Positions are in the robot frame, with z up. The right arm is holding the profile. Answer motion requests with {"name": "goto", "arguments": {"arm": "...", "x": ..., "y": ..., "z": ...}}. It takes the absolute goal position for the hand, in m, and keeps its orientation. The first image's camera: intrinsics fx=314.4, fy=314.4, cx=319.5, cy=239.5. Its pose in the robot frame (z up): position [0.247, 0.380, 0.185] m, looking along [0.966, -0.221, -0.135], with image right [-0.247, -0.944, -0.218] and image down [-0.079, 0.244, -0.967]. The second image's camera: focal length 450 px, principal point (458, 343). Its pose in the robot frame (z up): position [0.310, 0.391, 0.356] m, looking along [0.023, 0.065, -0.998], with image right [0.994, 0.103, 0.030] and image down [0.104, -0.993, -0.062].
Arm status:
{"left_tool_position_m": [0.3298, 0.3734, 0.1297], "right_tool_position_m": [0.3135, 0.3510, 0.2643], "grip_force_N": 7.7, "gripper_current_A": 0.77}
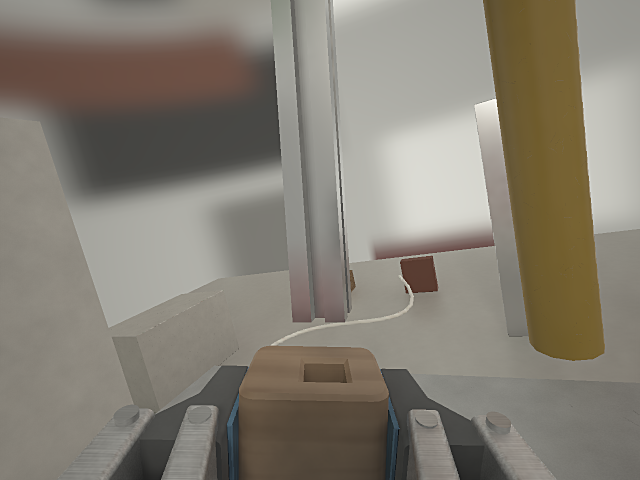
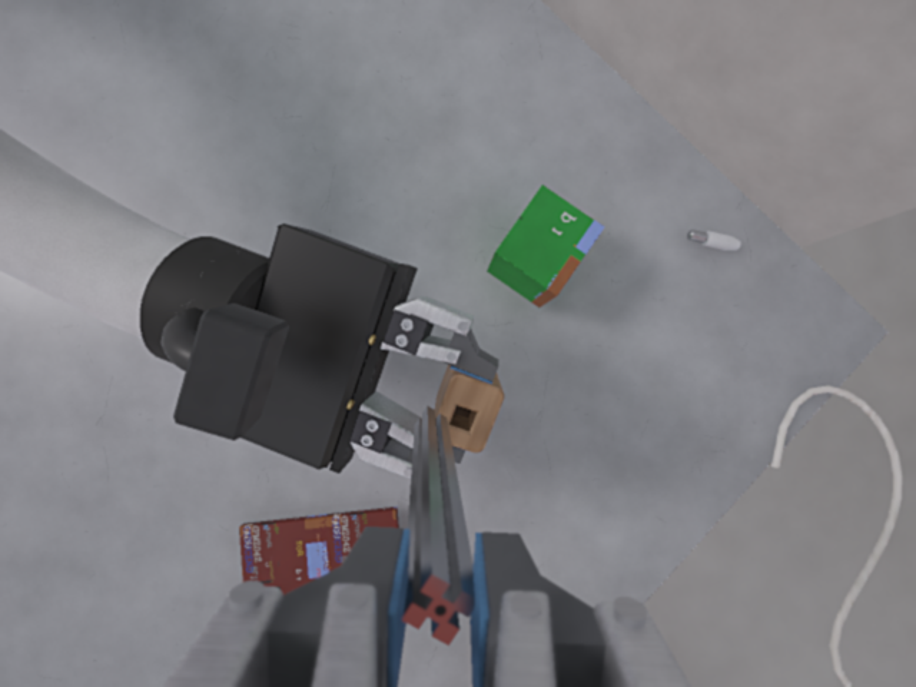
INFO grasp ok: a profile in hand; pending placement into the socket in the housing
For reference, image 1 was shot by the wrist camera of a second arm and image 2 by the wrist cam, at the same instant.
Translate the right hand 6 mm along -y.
{"name": "goto", "arguments": {"arm": "right", "x": 0.3135, "y": 0.3450, "z": 0.2643}}
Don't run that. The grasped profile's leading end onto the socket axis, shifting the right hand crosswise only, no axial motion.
{"name": "goto", "arguments": {"arm": "right", "x": 0.3282, "y": 0.3465, "z": 0.2631}}
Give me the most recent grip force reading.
7.7 N
